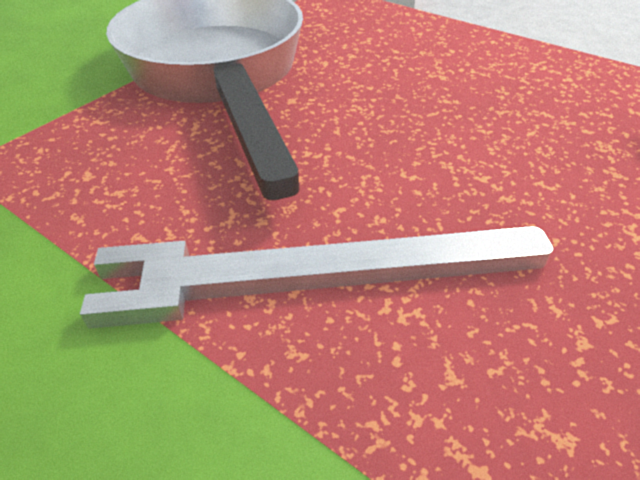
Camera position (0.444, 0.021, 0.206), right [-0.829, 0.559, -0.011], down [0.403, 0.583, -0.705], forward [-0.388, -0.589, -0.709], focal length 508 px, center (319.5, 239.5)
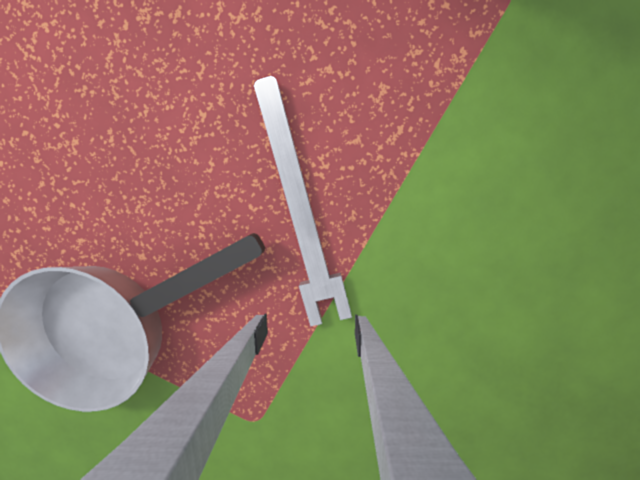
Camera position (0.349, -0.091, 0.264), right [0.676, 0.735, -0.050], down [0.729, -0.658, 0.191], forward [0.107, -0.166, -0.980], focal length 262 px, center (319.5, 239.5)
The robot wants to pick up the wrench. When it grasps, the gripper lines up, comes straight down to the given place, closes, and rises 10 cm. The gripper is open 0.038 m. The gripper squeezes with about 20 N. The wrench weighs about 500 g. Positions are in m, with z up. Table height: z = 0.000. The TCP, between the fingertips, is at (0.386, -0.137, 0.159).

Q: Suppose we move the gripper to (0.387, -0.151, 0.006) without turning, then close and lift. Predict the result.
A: It swings in the fingers, since they grip too far from its center of mass.

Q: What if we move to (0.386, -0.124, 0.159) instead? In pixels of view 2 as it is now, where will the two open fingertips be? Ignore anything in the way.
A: (288, 305) and (377, 306)

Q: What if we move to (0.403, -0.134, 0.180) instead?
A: (291, 379) and (396, 382)

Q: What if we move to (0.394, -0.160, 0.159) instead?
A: (244, 367) and (327, 369)

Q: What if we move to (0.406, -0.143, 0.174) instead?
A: (283, 387) and (380, 389)

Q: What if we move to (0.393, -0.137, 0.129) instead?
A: (290, 305) and (359, 305)

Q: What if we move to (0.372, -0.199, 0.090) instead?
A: (218, 314) and (269, 315)

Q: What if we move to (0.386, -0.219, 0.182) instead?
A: (113, 472) and (204, 476)

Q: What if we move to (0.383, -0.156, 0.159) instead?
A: (233, 345) and (317, 346)
